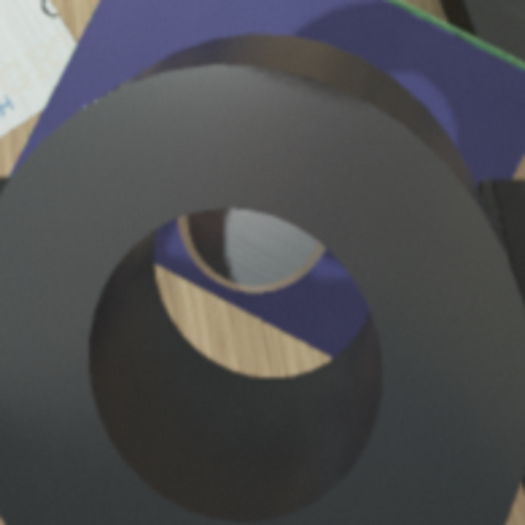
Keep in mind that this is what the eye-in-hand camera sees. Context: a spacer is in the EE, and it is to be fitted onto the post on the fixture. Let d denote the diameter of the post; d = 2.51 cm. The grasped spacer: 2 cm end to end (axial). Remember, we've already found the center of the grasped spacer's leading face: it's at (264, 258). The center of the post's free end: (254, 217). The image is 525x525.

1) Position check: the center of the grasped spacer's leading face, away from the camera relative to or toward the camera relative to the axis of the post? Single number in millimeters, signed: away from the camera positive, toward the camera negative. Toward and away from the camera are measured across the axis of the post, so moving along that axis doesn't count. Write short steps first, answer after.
Leading end at (264, 258), post at (254, 217)
Gap along the axis ≈ 11.9 mm
Pushed straight on, it lands at (270, 216)
Its miss has a component of 3.2 px toward the camera
Scale that way ≈ 6.53 px/mm
Offset = 3.2 / 6.53 = 0.5 mm
So: -0.5

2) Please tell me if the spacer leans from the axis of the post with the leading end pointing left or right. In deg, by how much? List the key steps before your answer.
Leading end at (264, 258)
20 mm back along its center line: (233, 359)
If it were straight, that would be at (250, 362)
The difference has a component of 17.3 px left
At about 9.56 px/mm, that's 17.3 / 9.56 = 1.8 mm
Its back end leans asin(1.8 / 20) = 5° that way, so its leading end points right
So: right, 5°

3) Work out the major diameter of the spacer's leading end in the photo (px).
465 px

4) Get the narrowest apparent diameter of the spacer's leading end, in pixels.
433 px

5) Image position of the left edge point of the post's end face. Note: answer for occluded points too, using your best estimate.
(188, 205)
